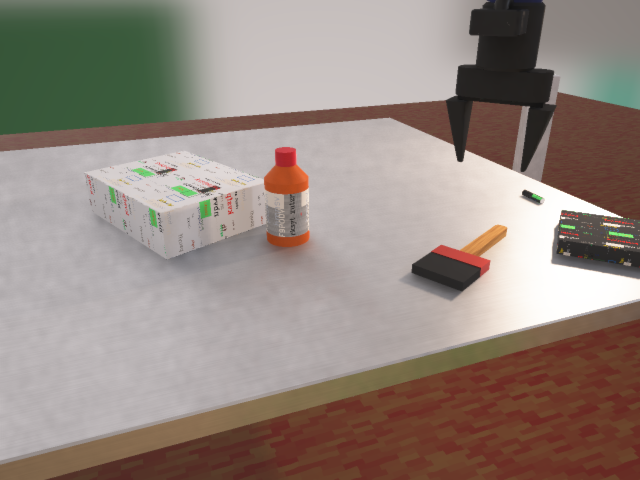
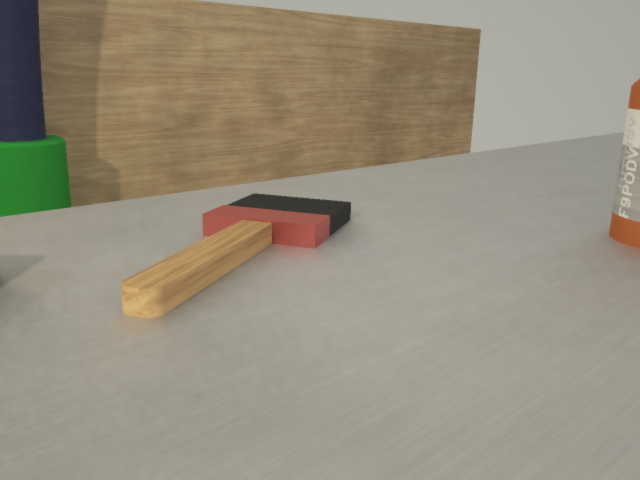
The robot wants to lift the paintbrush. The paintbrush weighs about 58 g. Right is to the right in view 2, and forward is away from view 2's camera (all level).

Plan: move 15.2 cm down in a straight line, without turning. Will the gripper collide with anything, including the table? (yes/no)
yes
